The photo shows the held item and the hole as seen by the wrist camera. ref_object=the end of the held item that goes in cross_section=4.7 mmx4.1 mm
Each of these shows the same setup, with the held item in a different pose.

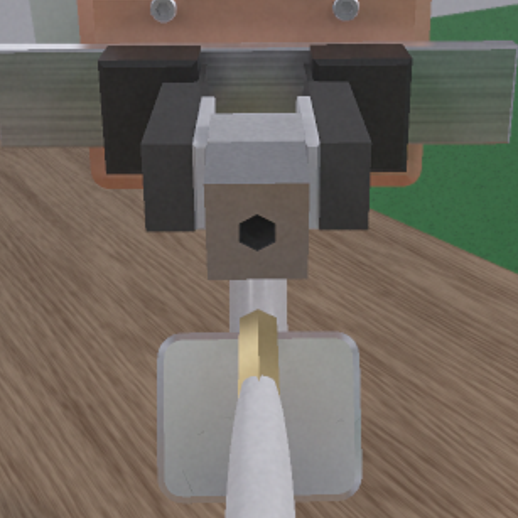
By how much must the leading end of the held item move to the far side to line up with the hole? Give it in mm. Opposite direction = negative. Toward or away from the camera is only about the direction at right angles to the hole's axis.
0
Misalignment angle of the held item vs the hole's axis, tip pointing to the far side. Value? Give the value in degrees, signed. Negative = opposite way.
0
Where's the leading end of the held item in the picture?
(258, 325)
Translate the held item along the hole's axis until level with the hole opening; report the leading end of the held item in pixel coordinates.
(257, 232)

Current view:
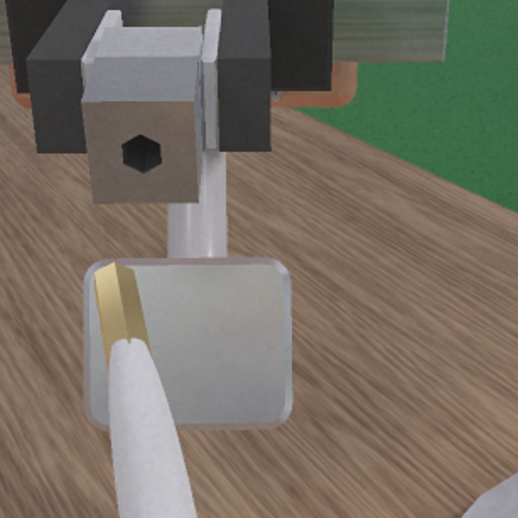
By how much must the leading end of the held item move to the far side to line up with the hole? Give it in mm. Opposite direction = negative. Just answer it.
-3
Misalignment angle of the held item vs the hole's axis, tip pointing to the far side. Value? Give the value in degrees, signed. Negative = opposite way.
0
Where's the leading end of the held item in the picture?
(114, 279)
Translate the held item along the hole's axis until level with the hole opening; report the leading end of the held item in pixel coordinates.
(134, 172)

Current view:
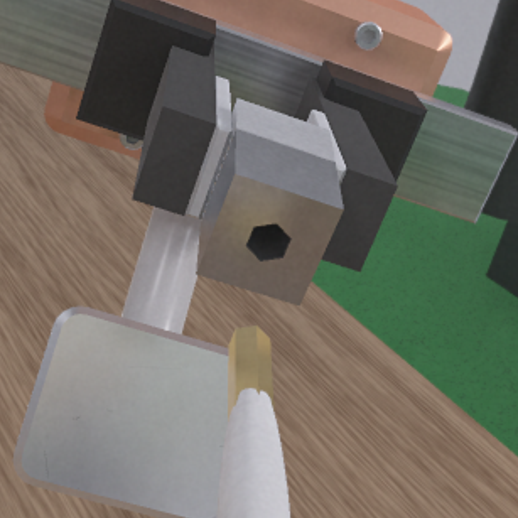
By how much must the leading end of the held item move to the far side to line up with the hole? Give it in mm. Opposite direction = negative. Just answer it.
-7
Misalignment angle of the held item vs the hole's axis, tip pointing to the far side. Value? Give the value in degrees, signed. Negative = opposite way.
2
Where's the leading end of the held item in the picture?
(249, 341)
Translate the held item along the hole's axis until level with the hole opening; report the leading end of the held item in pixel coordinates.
(249, 290)

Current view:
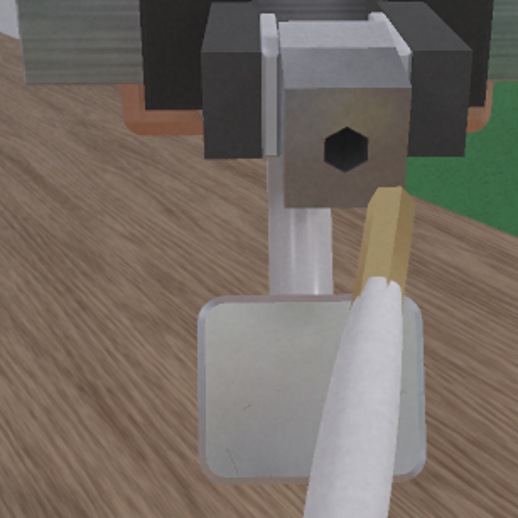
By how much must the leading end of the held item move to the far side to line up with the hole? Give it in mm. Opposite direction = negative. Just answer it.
-2
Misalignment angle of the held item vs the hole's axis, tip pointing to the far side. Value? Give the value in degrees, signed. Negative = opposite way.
-14
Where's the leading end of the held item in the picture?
(392, 201)
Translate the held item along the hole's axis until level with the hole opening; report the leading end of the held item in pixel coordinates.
(379, 156)

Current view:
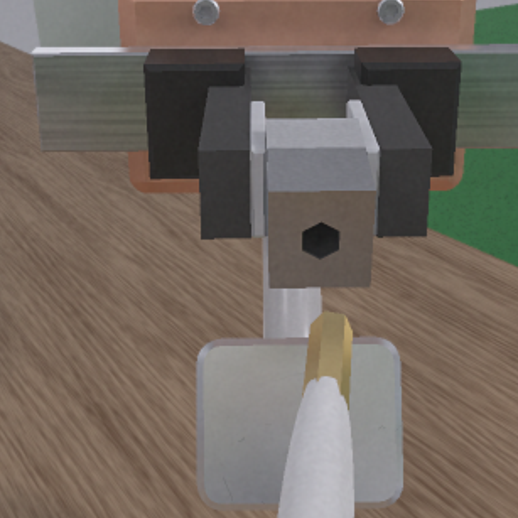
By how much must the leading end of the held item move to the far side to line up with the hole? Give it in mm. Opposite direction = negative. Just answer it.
0
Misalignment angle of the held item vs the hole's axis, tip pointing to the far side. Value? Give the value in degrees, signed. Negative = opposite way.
1
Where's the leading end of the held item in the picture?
(331, 327)
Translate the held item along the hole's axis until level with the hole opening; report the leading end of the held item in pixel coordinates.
(320, 241)

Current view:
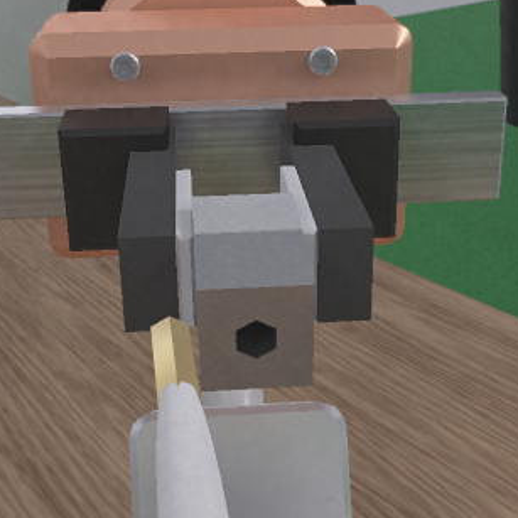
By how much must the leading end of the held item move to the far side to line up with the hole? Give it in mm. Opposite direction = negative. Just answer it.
3
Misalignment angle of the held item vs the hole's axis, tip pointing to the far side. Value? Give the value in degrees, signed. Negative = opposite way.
0
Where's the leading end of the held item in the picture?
(170, 333)
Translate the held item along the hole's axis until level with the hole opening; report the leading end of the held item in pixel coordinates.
(170, 319)

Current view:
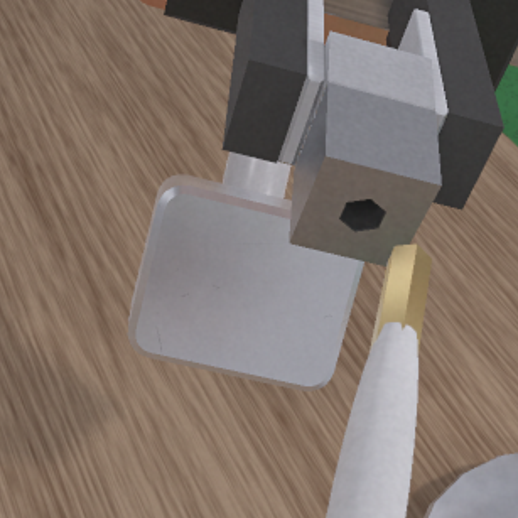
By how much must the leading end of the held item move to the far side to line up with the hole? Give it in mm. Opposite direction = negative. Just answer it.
3
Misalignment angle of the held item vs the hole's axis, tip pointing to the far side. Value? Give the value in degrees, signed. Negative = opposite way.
7
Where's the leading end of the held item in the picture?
(409, 259)
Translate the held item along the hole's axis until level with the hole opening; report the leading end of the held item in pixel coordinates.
(407, 196)
